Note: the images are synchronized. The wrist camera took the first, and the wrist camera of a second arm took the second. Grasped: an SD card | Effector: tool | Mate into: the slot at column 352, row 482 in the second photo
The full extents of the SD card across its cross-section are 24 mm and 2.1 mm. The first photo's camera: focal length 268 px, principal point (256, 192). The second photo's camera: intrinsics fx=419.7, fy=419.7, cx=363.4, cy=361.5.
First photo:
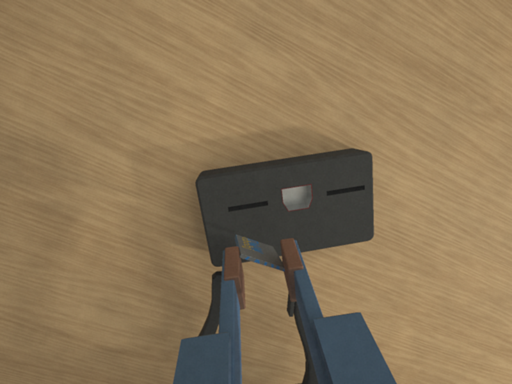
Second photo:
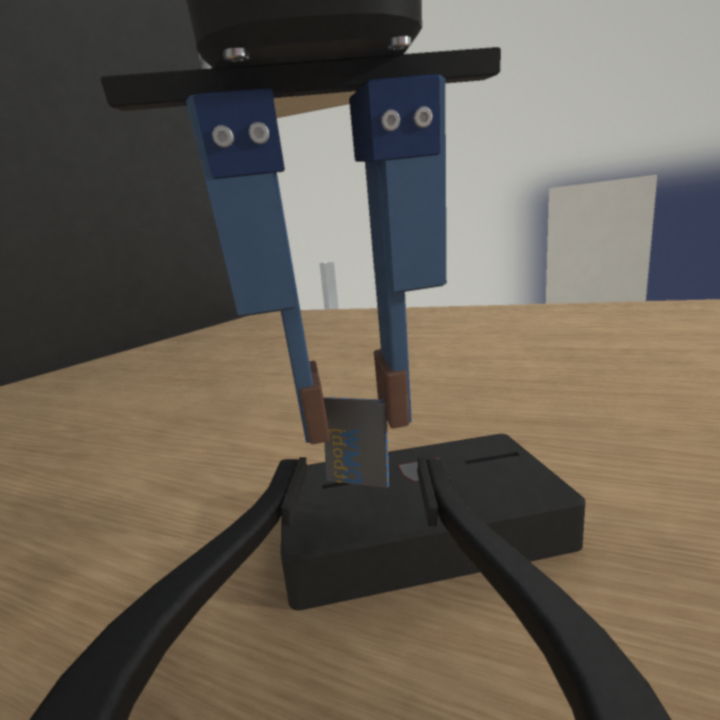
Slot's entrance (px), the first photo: (248, 206)
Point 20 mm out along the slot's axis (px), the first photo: (250, 217)
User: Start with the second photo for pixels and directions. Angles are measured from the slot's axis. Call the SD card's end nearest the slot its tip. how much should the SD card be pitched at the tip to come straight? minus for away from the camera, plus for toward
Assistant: -7°
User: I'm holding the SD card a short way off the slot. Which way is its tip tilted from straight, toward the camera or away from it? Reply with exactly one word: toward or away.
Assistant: toward
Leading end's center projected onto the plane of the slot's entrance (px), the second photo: (359, 508)
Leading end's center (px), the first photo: (253, 242)
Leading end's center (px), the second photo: (357, 483)
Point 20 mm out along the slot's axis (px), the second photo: (347, 438)
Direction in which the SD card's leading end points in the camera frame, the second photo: [0.04, 0.99, 0.14]
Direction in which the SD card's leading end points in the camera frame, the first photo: [-0.15, -0.13, 0.98]
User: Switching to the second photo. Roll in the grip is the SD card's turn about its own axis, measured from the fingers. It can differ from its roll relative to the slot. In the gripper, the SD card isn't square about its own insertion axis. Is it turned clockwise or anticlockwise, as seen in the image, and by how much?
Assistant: clockwise, 29°
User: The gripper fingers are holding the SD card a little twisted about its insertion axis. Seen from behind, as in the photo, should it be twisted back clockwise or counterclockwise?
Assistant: Counterclockwise
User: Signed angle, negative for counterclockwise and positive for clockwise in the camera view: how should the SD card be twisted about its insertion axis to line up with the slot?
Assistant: -30°
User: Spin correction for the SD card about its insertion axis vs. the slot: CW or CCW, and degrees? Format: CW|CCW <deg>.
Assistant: CCW 30
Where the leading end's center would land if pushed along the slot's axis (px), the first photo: (252, 234)
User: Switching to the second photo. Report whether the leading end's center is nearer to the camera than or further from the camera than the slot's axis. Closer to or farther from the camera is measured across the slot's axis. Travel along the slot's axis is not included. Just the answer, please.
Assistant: Nearer
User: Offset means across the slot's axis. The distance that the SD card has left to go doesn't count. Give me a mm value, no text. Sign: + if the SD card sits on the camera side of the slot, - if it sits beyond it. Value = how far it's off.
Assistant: 19
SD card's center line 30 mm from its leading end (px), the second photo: (353, 404)
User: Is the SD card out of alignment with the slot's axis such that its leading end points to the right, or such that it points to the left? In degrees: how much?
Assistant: Left, 3 deg
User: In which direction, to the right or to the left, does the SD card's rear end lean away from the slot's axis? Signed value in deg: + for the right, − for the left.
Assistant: 3
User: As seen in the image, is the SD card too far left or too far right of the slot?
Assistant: Too far right
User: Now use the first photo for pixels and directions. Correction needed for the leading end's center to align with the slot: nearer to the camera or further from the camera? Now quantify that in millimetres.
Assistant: Nearer, 19 mm
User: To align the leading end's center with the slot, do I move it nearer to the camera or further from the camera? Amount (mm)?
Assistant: Nearer, 19 mm
